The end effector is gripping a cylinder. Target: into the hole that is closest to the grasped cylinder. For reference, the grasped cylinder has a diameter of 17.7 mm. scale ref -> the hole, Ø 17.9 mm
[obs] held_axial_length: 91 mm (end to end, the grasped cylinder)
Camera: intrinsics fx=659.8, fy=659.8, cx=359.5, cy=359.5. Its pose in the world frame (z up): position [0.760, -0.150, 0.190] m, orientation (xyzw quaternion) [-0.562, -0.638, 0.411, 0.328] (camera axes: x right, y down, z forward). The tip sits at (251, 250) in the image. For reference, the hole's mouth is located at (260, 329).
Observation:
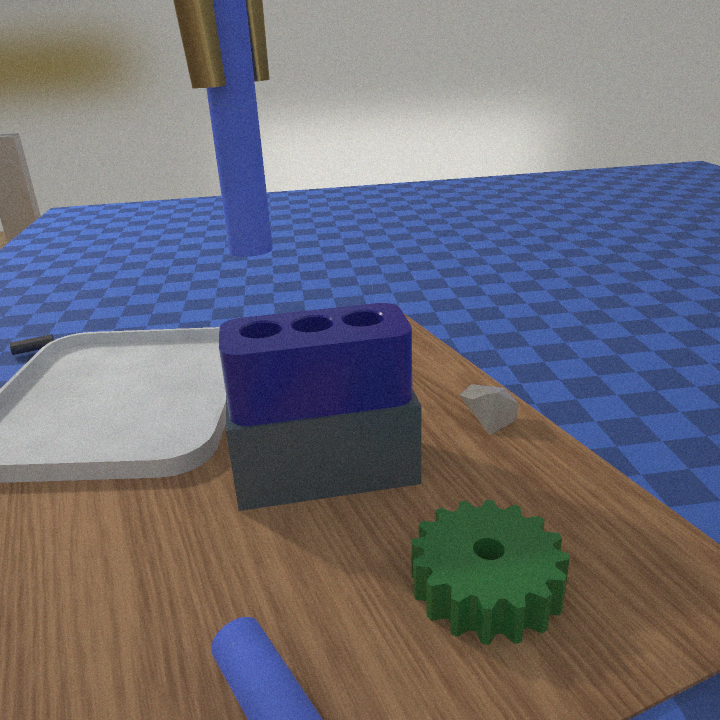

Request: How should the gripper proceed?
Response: It's lined up and straight, so slide it straight in.
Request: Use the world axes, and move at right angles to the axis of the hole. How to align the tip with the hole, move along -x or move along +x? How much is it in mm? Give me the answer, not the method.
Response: 0.1 mm -x
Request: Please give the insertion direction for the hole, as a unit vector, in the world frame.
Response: [0.00, 0.00, -1.00]
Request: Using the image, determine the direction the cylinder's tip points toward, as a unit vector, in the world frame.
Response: [0.00, 0.00, -1.00]
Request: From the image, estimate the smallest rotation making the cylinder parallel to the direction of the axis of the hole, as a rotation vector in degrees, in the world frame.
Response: [0, 0, 0]
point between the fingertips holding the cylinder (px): (232, 84)
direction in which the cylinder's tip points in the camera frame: [0.05, 0.89, 0.45]
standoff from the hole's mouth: 35.5 mm
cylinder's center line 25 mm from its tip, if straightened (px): (243, 188)
